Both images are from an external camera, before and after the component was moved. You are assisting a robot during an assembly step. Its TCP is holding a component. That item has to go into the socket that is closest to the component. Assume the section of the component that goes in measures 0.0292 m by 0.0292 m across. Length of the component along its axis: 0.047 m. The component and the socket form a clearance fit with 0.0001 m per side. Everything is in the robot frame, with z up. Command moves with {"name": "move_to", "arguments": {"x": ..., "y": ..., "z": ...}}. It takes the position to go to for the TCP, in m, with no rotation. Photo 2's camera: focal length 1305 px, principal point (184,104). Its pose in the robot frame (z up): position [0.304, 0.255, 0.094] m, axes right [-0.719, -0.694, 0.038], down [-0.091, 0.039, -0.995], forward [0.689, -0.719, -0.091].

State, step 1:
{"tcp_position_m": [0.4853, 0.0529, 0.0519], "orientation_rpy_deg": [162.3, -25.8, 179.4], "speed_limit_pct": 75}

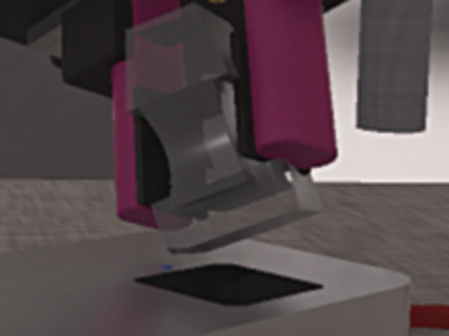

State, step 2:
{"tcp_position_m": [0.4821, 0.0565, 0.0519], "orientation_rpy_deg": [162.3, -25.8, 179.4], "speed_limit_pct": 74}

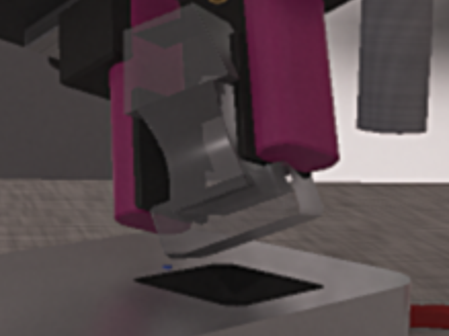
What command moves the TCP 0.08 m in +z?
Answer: {"name": "move_to", "arguments": {"x": 0.4821, "y": 0.0565, "z": 0.1319}}
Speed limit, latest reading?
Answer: 74%
